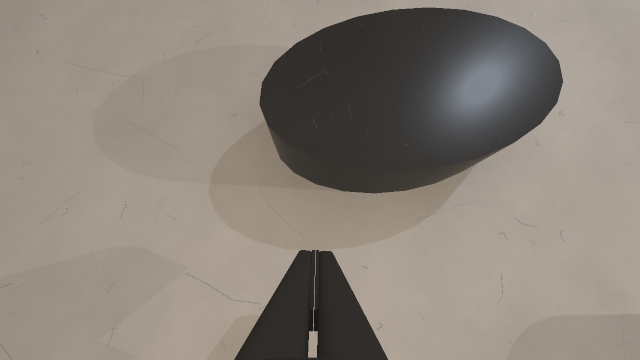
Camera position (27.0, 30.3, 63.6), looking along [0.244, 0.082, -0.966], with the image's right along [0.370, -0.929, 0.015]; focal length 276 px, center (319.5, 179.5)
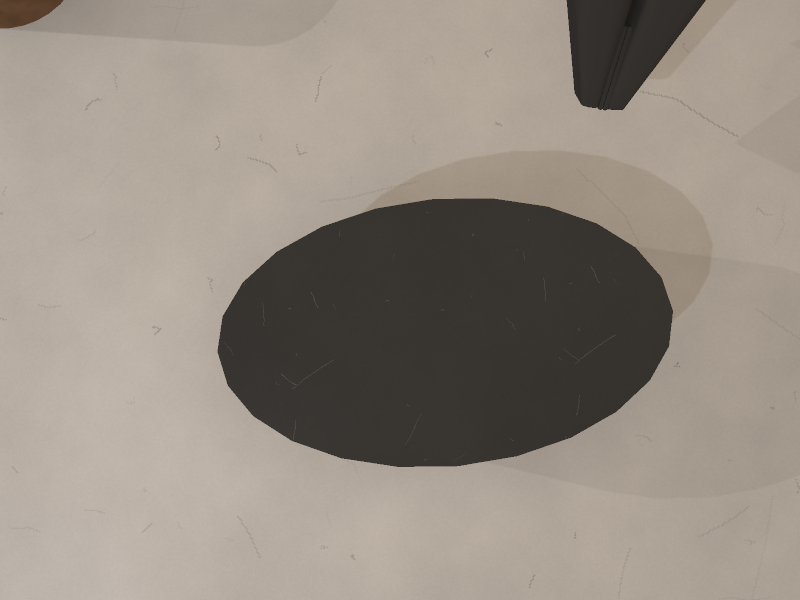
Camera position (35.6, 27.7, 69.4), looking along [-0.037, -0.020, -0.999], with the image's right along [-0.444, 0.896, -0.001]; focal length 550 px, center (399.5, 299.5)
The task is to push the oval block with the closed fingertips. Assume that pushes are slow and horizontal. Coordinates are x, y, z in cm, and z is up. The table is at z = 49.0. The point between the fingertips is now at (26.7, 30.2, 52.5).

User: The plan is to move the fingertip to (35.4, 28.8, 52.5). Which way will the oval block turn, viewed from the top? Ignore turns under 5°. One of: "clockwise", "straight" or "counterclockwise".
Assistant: straight
